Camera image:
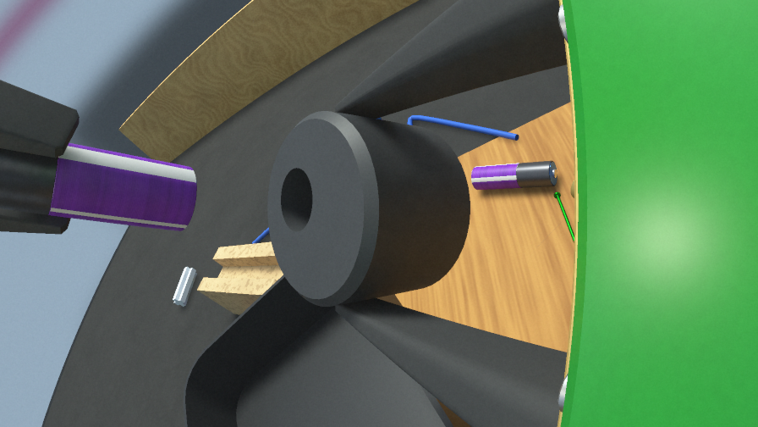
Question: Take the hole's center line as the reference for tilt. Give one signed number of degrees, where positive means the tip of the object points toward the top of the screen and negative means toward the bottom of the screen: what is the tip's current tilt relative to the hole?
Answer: -8
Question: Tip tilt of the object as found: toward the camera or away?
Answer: As found, the tip is tilted 7° away from the camera.
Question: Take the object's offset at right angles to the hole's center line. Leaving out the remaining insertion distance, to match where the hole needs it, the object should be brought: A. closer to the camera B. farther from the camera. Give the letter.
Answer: A
